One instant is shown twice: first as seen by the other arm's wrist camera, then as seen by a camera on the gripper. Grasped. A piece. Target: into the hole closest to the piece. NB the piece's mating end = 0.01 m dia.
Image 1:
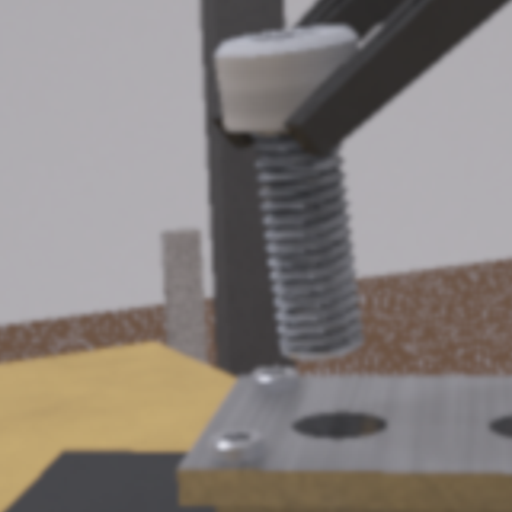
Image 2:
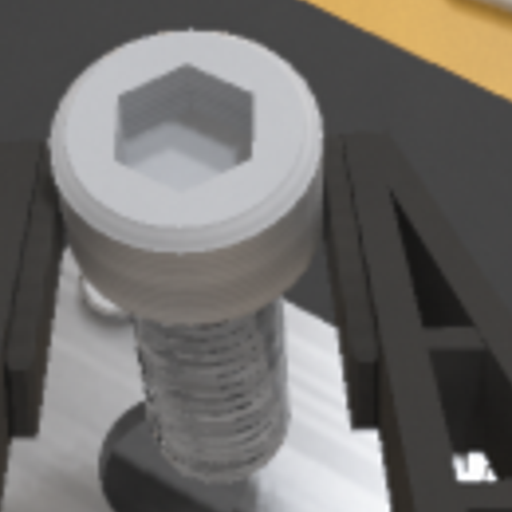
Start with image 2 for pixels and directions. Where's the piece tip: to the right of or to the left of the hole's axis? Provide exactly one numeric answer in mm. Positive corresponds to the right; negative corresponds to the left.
4
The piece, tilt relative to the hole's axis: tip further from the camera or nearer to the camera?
Nearer
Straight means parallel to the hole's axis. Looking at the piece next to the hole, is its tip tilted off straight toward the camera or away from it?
Its tip is tilted off toward the camera.
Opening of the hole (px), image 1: [339, 425]
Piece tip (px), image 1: [323, 347]
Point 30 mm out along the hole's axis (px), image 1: [334, 163]
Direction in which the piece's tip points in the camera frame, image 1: [0.12, 0.93, 0.34]
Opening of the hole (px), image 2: [173, 465]
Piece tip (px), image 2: [220, 421]
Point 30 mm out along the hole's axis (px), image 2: [150, 297]
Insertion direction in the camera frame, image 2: [0.04, 0.52, 0.85]
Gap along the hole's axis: 9 mm
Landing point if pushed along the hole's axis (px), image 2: [223, 462]
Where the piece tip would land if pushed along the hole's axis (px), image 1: [324, 417]
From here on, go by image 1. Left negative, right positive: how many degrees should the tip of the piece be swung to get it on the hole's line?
-5°
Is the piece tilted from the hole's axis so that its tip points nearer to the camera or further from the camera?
Further
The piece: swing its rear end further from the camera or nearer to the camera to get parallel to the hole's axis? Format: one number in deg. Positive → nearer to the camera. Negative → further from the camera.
-4
